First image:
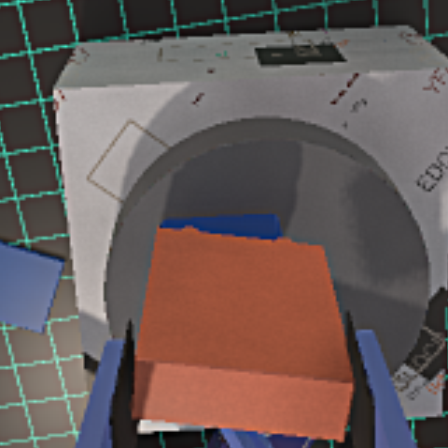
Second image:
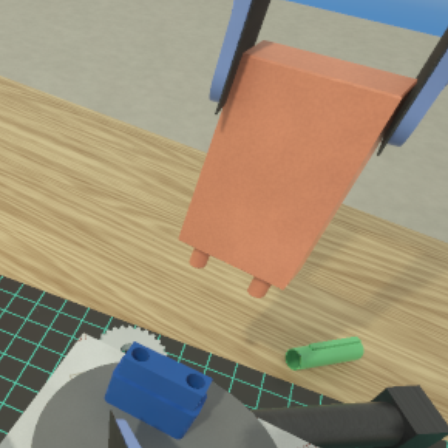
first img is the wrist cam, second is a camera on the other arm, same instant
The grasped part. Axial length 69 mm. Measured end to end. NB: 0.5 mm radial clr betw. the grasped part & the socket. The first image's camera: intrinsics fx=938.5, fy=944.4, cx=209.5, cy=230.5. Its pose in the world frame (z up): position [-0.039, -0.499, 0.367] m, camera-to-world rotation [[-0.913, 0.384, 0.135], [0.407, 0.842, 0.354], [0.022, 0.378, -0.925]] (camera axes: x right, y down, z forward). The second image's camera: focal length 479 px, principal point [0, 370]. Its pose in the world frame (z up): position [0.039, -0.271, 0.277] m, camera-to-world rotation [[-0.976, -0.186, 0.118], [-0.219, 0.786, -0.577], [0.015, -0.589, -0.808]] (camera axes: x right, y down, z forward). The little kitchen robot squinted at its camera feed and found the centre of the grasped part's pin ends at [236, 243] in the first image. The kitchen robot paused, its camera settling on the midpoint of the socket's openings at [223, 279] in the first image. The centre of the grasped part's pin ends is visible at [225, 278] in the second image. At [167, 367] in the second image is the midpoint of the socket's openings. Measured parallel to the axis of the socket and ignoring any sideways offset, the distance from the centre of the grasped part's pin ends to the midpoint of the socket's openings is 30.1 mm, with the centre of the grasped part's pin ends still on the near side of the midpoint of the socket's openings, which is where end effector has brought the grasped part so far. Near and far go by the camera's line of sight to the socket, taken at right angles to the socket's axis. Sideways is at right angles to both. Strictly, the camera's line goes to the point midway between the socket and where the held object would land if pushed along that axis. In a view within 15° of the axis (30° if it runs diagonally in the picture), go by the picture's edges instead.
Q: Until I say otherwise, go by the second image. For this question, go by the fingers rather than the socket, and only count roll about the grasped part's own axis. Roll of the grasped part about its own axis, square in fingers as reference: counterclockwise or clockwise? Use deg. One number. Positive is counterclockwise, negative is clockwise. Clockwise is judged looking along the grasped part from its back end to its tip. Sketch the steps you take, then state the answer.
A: Across its tip, its midline runs from [189, 260] to [263, 297]
Square in the fingers, that would run from [187, 263] to [266, 293]
So it's rolled about 9° clockwise
Final answer: -9
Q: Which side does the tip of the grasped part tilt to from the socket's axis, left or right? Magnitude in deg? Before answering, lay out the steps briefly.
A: Tip at [225, 278]
50 mm back along its center line: [290, 140]
If it were straight, that would be at [297, 142]
The difference has a component of 7.0 px left
At about 3.91 px/mm, that's 7.0 / 3.91 = 1.8 mm
Its back end leans asin(1.8 / 50) = 2° that way, so its tip points right
Final answer: Right, 2°
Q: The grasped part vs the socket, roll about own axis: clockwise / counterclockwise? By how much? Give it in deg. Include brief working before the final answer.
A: Across its tip, its midline runs from [189, 260] to [263, 297]
Matched to the socket, that would run from [187, 263] to [266, 293]
So it's rolled about 9° clockwise
Final answer: Clockwise, 9°
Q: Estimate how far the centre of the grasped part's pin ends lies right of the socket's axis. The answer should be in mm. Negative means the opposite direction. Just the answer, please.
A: 3.7
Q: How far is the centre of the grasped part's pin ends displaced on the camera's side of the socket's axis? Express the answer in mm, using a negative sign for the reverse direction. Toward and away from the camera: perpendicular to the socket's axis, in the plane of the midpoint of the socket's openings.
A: -23.4
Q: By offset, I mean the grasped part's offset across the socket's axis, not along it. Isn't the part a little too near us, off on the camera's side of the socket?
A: No
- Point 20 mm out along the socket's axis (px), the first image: [226, 312]
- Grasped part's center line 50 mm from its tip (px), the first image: [239, 347]
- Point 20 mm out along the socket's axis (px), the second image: [184, 334]
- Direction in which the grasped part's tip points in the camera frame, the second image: [0.02, 0.60, 0.80]
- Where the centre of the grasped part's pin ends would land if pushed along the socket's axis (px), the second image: [196, 332]
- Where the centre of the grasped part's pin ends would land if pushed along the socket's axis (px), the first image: [231, 199]
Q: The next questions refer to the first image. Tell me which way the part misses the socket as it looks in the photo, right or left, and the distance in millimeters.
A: Right, 4.2 millimeters
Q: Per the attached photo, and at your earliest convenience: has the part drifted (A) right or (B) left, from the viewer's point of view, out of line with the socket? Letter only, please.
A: A
